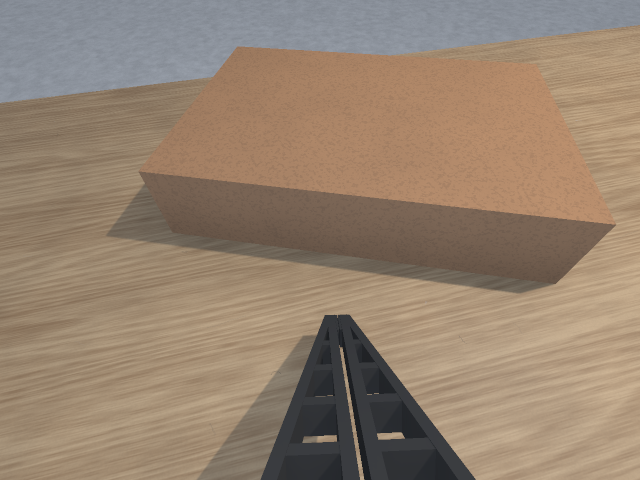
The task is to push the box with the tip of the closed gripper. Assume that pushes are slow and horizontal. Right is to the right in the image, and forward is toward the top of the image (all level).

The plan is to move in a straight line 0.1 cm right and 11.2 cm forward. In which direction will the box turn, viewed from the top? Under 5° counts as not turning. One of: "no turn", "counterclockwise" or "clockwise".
clockwise

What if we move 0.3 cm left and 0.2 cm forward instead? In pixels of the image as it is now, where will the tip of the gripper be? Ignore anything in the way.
(330, 319)

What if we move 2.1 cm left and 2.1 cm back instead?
(286, 371)

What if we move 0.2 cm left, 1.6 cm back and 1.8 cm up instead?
(333, 342)

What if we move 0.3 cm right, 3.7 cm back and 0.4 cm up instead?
(349, 412)

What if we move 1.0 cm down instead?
(336, 332)
